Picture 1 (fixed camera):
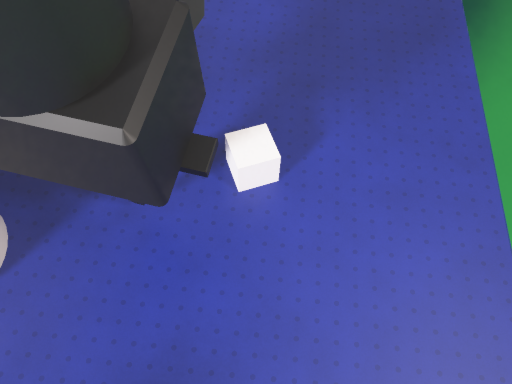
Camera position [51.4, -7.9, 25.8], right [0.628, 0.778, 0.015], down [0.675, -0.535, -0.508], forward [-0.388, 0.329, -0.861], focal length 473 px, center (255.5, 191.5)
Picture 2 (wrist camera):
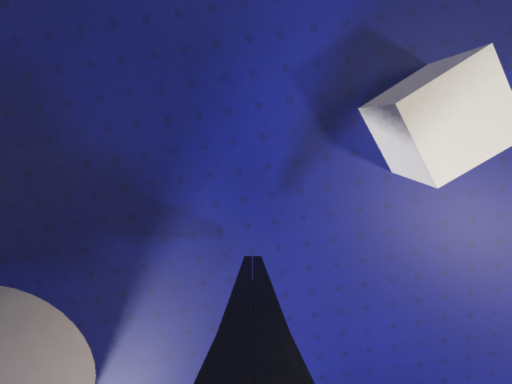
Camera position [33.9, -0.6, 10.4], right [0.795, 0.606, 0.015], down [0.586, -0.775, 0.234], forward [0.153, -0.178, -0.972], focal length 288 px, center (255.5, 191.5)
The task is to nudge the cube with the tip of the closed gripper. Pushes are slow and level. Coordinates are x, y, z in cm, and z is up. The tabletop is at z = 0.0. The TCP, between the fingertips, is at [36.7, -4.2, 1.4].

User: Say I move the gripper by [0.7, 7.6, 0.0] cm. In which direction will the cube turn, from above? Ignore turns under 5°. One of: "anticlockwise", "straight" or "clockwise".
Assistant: clockwise
